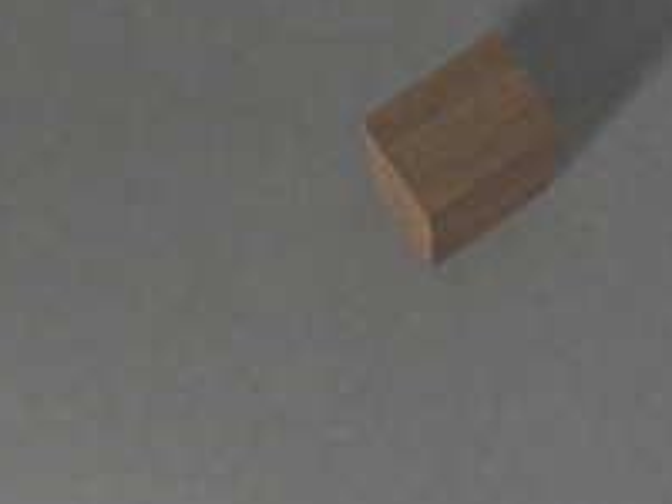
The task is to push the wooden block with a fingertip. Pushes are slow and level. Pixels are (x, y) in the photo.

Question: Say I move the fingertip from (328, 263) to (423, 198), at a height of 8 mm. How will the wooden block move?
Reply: It slides along with almost no turn.
